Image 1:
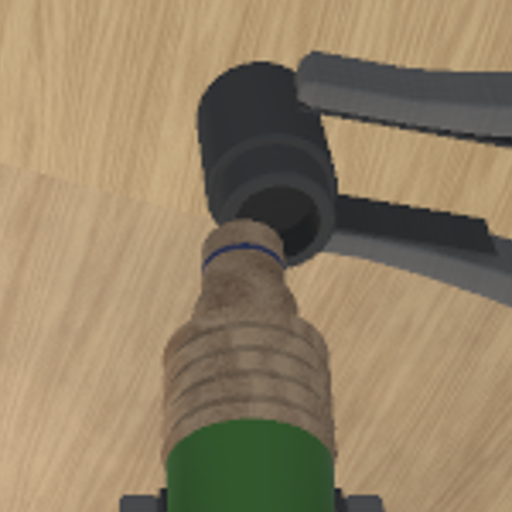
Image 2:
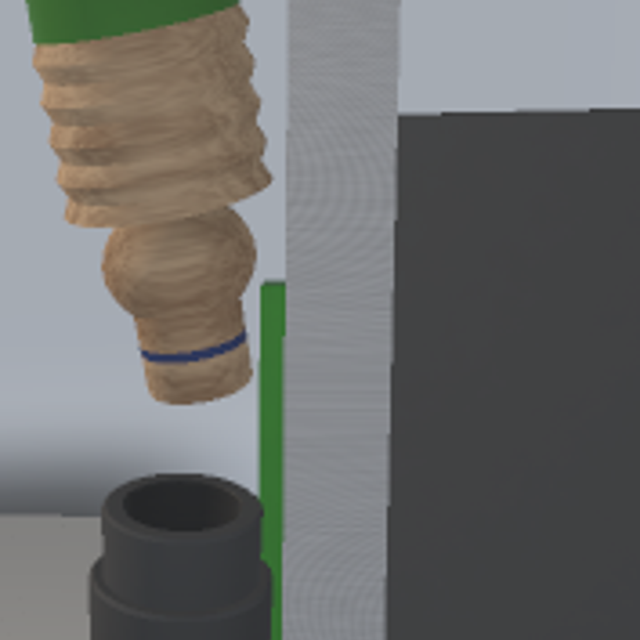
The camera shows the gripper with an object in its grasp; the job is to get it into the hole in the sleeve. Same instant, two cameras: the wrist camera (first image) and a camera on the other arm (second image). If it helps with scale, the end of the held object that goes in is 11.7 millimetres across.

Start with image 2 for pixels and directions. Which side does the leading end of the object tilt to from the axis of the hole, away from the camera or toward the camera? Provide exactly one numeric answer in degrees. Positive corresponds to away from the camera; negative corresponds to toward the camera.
-1
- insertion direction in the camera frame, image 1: [-0.07, -0.64, 0.77]
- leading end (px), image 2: (201, 385)
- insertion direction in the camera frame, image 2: [0.00, 0.90, 0.44]
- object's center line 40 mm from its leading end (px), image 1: (249, 478)
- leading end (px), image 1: (242, 248)

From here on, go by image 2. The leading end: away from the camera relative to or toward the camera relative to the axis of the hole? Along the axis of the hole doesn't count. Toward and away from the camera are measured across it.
away
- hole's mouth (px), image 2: (182, 504)
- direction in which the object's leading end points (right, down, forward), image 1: [0.00, -0.77, 0.64]
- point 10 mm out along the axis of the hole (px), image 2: (184, 419)
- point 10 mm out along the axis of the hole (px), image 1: (285, 262)
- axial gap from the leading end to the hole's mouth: 11.2 mm
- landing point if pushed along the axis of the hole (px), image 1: (235, 205)
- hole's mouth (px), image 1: (278, 223)

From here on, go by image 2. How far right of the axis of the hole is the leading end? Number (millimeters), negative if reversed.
1.7

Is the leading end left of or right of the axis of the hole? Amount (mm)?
right, 1.7 mm
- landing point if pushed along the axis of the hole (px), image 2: (198, 477)

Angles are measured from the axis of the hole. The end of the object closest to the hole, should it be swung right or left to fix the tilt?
It should be swung left.
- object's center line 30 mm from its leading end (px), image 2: (152, 110)

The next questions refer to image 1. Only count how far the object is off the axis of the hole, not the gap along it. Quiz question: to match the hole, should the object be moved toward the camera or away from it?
Away from it

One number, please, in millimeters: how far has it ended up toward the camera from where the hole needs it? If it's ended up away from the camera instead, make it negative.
+4.5 mm
